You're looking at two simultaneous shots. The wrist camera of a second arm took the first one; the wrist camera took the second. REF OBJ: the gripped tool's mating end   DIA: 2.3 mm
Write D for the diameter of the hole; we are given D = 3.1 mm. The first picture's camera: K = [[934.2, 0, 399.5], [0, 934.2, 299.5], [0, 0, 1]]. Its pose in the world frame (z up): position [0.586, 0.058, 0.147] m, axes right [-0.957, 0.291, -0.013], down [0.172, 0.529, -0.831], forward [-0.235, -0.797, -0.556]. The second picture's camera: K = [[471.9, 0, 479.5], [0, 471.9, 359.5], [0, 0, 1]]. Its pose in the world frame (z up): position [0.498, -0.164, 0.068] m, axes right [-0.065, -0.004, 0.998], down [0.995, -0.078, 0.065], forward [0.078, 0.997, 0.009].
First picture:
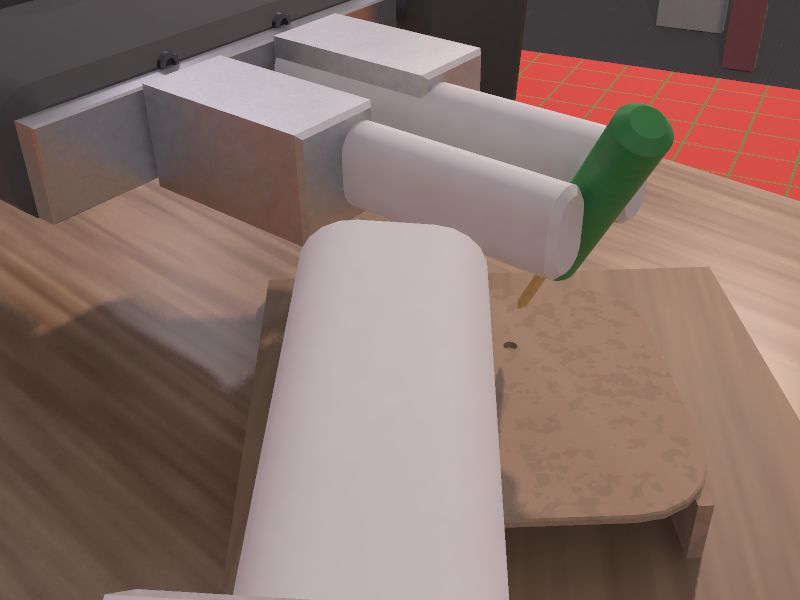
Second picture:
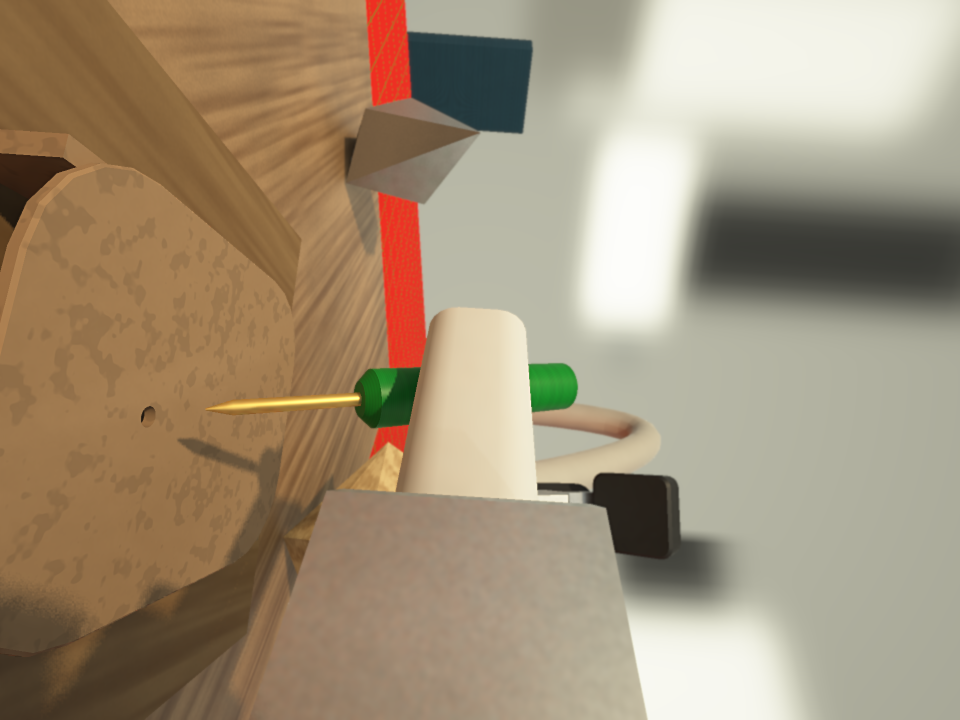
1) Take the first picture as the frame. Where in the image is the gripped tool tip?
[518, 308]
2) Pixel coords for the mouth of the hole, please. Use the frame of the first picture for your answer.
[510, 345]
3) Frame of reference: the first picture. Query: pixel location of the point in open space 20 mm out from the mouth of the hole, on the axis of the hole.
[515, 270]
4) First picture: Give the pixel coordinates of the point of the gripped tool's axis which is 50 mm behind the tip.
[601, 189]
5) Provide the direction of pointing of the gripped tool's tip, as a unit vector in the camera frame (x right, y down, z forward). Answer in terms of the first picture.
[-0.18, 0.42, 0.89]
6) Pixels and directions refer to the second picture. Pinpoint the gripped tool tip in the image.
[205, 409]
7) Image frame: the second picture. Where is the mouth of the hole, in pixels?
[148, 416]
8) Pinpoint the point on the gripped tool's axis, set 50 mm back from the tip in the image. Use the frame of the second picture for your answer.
[494, 390]
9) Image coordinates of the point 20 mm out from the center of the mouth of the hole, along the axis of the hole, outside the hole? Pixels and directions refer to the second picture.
[286, 425]
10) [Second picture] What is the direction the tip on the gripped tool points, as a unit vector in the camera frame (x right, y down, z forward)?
[-0.84, 0.02, -0.54]
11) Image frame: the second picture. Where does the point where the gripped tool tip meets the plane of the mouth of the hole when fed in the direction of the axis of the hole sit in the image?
[142, 405]
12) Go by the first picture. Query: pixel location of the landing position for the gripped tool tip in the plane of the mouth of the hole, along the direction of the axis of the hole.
[515, 341]
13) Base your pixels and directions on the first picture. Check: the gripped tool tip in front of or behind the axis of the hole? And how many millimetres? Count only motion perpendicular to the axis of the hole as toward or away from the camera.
behind, 1.9 mm
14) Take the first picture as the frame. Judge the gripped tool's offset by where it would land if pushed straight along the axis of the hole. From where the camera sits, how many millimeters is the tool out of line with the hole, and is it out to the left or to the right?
1.2 mm, to the right
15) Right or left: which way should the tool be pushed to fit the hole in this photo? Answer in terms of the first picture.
It should be pushed to the left.
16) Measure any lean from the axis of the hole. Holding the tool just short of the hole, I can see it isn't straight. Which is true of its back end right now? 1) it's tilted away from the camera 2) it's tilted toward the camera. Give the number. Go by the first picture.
2
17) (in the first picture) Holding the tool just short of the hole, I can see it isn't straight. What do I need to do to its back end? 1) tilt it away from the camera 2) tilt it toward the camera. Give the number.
1
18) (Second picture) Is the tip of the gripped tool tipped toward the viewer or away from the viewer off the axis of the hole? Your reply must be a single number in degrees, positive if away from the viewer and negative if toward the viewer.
-31.5
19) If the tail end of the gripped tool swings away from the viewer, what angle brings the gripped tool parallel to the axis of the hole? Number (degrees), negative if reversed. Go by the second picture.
-31.5
